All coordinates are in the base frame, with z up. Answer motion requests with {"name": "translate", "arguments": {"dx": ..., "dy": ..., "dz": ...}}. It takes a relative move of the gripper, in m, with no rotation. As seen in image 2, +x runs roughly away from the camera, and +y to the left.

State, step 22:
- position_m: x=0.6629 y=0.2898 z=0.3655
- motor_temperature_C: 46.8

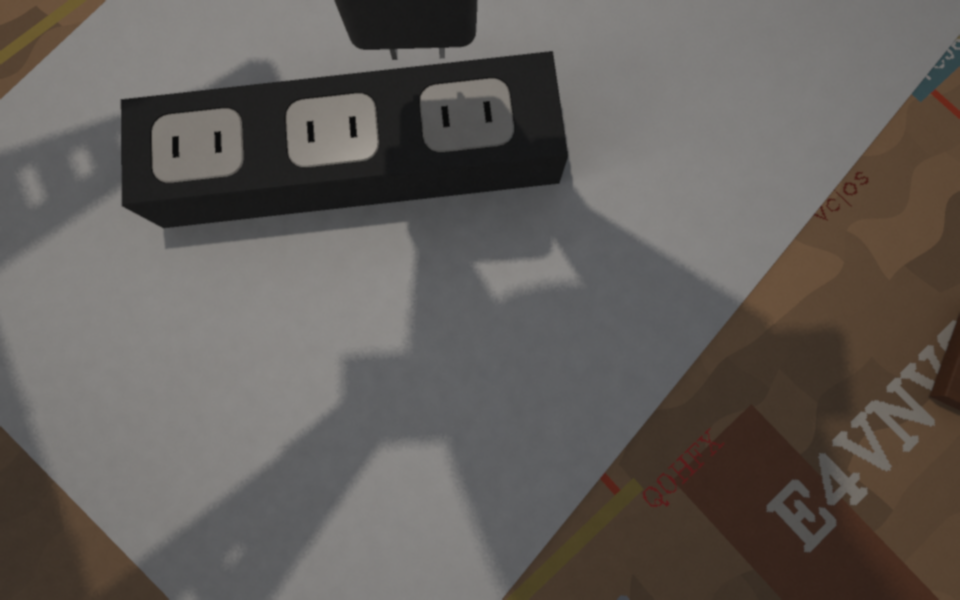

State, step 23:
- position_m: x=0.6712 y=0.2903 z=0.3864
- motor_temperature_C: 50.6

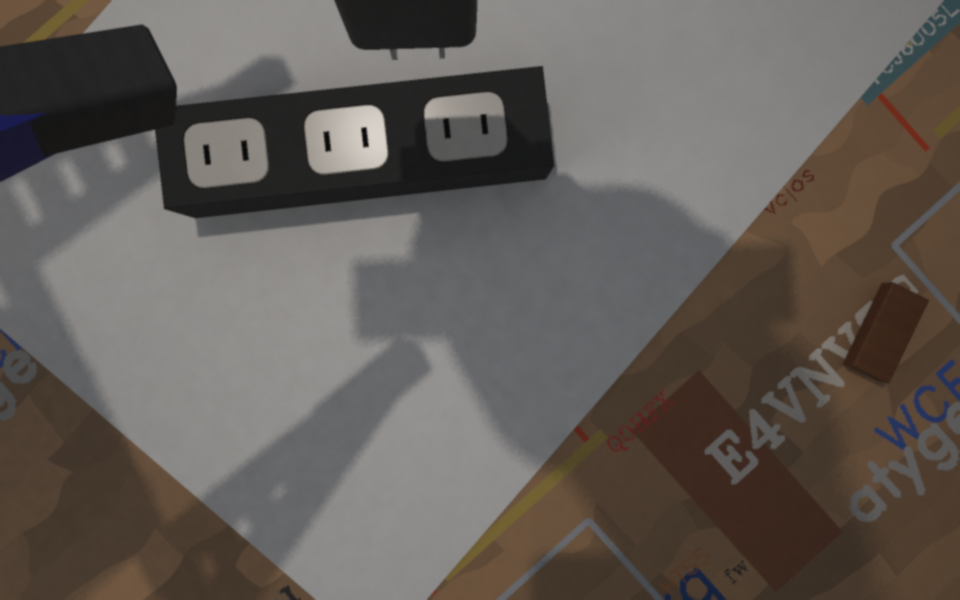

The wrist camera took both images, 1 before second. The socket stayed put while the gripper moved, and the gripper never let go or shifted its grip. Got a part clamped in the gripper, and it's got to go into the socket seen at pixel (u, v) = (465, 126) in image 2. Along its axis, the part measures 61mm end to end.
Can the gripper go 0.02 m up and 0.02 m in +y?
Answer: {"name": "translate", "arguments": {"dx": 0.0000, "dy": 0.0200, "dz": 0.0200}}

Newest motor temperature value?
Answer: 50.6 C

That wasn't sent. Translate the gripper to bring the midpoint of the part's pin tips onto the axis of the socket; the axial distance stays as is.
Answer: {"name": "translate", "arguments": {"dx": -0.0104, "dy": -0.0112, "dz": 0.0000}}

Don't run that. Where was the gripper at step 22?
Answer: x=0.6629 y=0.2898 z=0.3655
